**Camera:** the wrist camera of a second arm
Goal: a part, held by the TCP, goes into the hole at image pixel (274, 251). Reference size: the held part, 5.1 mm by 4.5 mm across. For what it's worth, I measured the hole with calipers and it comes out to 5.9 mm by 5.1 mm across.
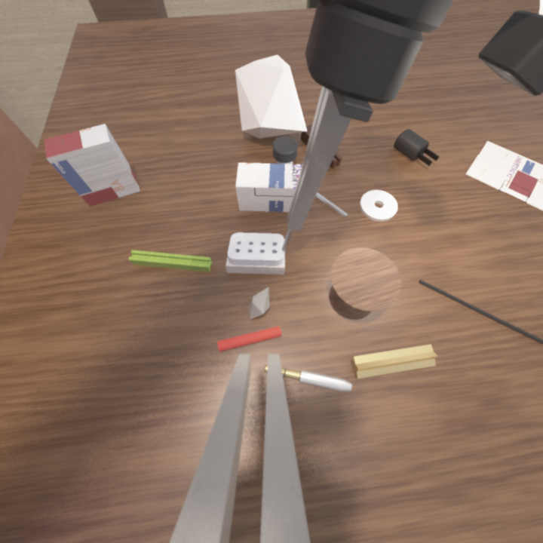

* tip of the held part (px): (284, 250)
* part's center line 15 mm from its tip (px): (288, 238)
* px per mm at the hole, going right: 1.1
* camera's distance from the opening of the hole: 26.9 cm
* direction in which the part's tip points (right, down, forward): [-0.22, 0.65, 0.73]
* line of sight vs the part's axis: 48°
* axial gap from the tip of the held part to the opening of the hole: 1 mm
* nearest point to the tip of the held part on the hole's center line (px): (274, 251)
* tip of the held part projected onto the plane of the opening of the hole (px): (284, 250)

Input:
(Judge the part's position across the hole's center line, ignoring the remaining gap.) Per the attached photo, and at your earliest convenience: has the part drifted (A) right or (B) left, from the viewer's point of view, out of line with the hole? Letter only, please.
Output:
A

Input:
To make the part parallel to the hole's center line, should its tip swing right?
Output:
yes

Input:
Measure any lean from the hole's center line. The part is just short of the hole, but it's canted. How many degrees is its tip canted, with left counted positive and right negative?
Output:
+12°

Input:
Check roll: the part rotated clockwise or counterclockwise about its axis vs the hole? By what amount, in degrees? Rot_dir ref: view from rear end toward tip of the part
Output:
Hard to tell from this view: probably between 15° clockwise and 48° counterclockwise. I'd look again from closer, or from another side.

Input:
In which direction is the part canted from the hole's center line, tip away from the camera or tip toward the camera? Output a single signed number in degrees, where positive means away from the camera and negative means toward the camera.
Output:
1
